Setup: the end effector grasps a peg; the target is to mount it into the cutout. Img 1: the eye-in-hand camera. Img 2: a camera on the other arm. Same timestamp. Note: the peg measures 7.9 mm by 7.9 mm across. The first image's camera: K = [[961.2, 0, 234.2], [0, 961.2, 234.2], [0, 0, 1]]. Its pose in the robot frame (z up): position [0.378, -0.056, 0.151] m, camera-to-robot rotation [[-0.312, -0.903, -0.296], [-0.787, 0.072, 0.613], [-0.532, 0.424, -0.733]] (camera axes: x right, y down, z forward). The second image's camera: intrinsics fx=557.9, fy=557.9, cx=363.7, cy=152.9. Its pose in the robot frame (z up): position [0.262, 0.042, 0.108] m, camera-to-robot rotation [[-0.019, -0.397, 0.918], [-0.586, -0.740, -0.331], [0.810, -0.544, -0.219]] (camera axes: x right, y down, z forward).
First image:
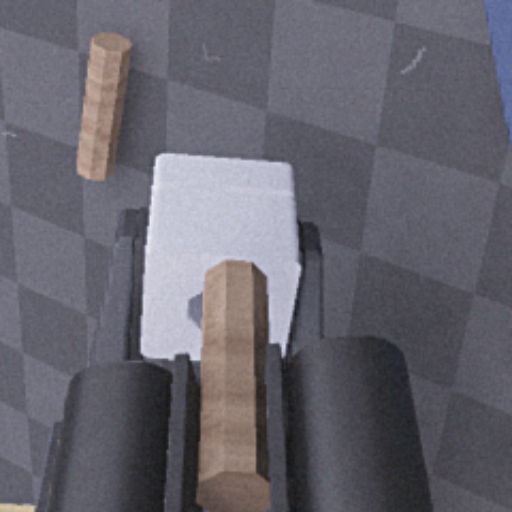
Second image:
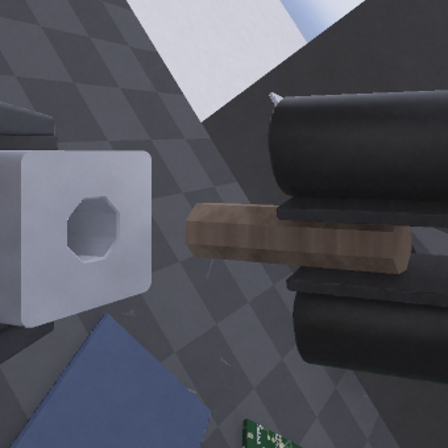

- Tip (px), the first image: [235, 283]
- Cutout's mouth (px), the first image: [217, 311]
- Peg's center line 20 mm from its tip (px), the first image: [235, 405]
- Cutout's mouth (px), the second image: [94, 229]
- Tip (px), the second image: [202, 229]
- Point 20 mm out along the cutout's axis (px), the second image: [218, 237]
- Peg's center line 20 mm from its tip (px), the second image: [321, 236]
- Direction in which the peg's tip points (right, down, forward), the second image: [-0.93, 0.00, 0.37]
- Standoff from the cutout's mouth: 7.7 mm
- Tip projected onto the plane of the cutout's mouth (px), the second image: [161, 226]
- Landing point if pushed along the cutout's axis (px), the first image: [235, 243]

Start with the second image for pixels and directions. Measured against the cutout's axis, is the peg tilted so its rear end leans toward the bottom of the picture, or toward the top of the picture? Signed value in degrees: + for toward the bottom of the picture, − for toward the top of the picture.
0

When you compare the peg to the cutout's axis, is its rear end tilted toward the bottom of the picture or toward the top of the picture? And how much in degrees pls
0 degrees

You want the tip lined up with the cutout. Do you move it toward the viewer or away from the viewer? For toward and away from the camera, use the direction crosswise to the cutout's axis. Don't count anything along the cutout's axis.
Toward

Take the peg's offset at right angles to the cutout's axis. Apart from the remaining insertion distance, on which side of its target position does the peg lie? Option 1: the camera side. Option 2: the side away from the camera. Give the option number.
2

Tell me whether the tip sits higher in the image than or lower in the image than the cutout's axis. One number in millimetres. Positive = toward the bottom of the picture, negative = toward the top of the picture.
-1.0

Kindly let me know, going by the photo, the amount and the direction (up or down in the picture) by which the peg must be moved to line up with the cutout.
Down, 1.0 mm

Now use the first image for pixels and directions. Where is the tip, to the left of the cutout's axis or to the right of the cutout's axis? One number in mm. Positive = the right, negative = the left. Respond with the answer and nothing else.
2.3

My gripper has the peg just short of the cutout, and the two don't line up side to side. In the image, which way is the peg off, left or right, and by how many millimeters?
Right, 2.3 mm
